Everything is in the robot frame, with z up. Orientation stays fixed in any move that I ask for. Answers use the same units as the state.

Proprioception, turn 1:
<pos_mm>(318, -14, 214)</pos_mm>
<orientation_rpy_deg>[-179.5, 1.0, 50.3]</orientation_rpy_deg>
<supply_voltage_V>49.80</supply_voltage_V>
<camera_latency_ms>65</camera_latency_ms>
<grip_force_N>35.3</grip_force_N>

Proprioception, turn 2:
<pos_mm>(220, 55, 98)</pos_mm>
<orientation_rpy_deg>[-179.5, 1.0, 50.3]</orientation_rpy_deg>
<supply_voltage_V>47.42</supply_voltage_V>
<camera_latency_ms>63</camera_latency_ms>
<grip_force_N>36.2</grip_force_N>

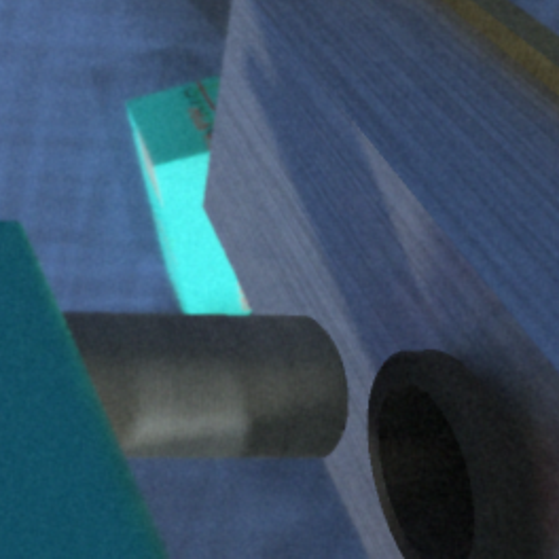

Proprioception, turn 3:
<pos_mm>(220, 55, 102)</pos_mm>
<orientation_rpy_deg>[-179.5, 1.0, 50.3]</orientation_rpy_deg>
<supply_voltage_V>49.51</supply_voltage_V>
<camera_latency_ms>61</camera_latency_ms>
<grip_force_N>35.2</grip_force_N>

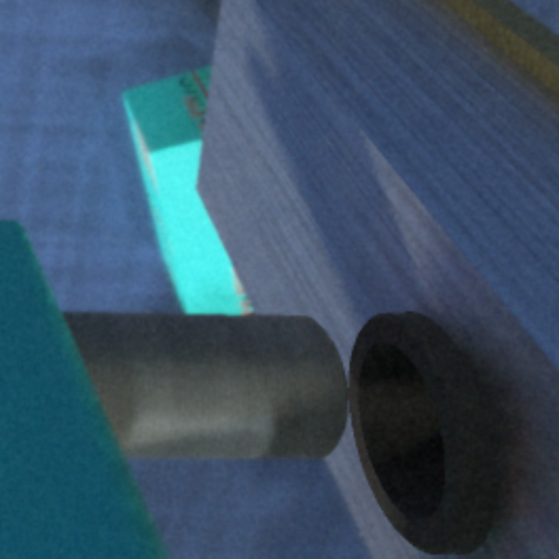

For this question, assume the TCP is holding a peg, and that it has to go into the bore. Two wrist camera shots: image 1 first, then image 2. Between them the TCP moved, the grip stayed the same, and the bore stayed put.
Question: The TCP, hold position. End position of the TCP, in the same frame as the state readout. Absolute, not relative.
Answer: (220, 55, 102)

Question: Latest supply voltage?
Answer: 49.51 V
